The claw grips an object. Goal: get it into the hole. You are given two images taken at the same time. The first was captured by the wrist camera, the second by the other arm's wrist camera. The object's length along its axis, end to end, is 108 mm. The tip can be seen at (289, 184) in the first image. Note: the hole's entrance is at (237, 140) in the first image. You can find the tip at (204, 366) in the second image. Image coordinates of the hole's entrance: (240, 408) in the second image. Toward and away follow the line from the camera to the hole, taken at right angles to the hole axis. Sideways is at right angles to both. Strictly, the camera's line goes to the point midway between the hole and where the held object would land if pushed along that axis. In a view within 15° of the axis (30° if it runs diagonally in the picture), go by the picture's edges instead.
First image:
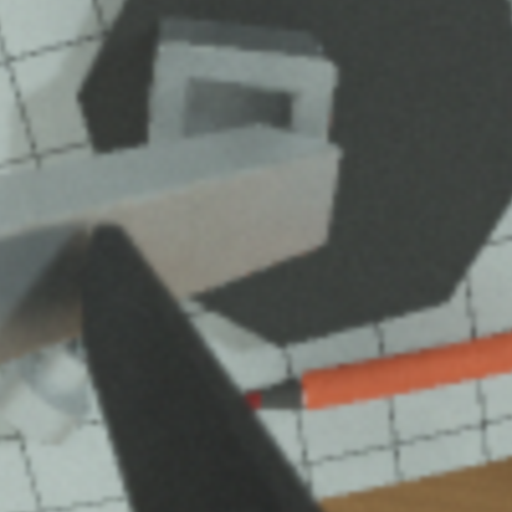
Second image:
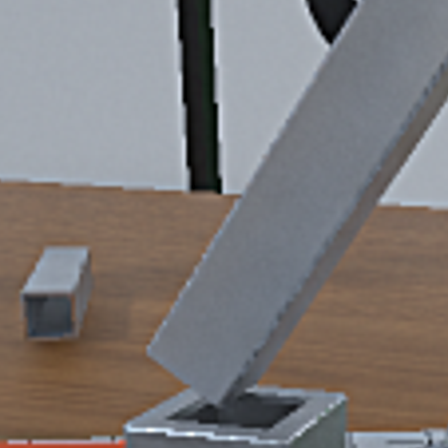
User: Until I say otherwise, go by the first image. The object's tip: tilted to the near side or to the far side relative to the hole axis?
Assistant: far side
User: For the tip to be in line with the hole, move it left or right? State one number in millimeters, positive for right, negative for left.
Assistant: -7.9
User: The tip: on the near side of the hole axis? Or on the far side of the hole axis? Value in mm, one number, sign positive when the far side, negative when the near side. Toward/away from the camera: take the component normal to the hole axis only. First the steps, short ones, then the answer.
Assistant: The first image: tip at (289, 184), hole at (237, 140)
The second image: tip at (204, 366), hole at (240, 408)
Let g be the gap along the axis, d the offset away from the first image's camera, and s the offset to the right in the first image
s ≈ 7.9 mm
In the first image it looks 10.1 mm out along the axis: 0.27 g + 0.96 d - 0.06 s = 10.1
In the second image it looks 9.5 mm out along the axis: 0.96 g + 0.29 d + 0.02 s = 9.5
Solving: g = 7.0 mm, d = 9.0 mm
So: 9.0
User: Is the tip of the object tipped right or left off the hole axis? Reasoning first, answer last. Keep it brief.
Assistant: Tip at (289, 184)
50 mm back along its center line: (139, 226)
If it were straight, that would be at (316, 281)
The difference has a component of 161.8 px left
At about 6.22 px/mm, that's 161.8 / 6.22 = 26.0 mm
Its tail end leans asin(26.0 / 50) = 31° that way, so its tip points right
So: right
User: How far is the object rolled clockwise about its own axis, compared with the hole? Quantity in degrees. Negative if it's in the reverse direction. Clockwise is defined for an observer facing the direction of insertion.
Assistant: 0
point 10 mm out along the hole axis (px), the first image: (240, 154)
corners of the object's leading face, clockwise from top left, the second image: (143, 351), (189, 326), (260, 380), (220, 410)
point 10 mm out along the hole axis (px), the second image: (238, 363)
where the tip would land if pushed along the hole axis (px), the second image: (205, 397)
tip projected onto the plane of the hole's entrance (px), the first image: (285, 173)
